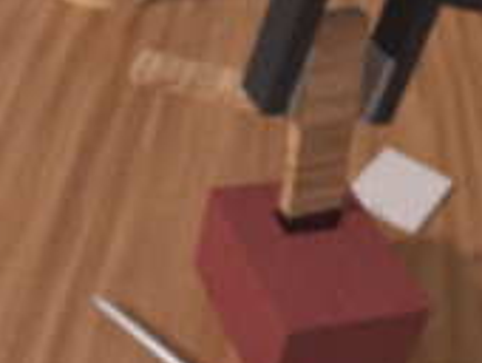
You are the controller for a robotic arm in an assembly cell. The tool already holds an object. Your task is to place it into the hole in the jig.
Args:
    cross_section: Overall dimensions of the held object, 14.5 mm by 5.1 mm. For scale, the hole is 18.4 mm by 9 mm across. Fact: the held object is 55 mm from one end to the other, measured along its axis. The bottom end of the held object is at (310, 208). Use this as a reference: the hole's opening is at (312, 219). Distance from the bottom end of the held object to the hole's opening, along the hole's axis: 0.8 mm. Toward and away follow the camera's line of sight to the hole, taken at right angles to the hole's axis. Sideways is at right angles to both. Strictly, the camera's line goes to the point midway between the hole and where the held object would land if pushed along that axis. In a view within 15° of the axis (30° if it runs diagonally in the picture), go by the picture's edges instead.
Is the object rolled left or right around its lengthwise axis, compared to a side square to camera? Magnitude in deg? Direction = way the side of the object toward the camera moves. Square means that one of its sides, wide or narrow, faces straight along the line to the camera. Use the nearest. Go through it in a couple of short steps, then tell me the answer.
Across its tip, its midline runs from (287, 212) to (332, 203)
Square to the camera, that would run from (285, 204) to (334, 212)
So it's rolled about 31° right
So: right, 31 degrees
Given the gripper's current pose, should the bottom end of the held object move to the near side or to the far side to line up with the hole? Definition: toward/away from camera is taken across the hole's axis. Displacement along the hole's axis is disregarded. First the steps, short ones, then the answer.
Tip at (310, 208), hole at (312, 219)
Gap along the axis ≈ 0.8 mm
Pushed straight in, it lands at (309, 210)
Its miss has a component of 7.8 px to the far side
Scale that way ≈ 2.47 px/mm
Offset = 7.8 / 2.47 = 3.2 mm
So: near side
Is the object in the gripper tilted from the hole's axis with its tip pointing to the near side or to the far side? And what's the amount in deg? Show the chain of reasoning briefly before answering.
If it were straight, the object would be seen about 53° from end-on
It's seen about 50° from end-on
Its rear end leans 53 - 50 = 3° to the near side, so its tip points to the far side
So: far side, 3 degrees
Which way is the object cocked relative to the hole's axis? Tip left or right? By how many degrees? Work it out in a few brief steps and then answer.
Tip at (310, 208)
50 mm back along its center line: (334, 33)
If it were straight, that would be at (357, 34)
The difference has a component of 22.9 px left
At about 4.61 px/mm, that's 22.9 / 4.61 = 5.0 mm
Its rear end leans asin(5.0 / 50) = 6° that way, so its tip points right
So: right, 6 degrees
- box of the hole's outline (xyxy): [271, 204, 352, 236]
